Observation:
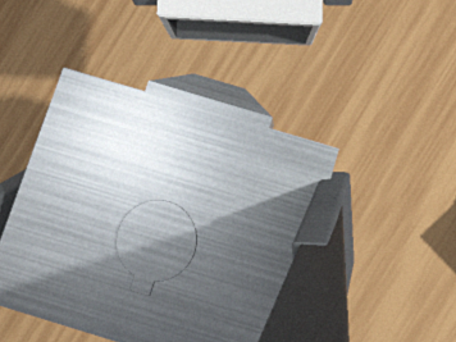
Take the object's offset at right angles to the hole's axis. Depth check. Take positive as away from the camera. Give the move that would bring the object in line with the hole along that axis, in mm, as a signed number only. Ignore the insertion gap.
-11.4
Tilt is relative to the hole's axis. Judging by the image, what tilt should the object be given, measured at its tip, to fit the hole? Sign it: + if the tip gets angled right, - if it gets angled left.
-15°
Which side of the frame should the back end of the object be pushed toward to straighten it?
Right
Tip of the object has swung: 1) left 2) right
2
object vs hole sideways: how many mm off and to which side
3.7 mm, left
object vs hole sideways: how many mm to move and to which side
3.7 mm, right
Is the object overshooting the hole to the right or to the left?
left
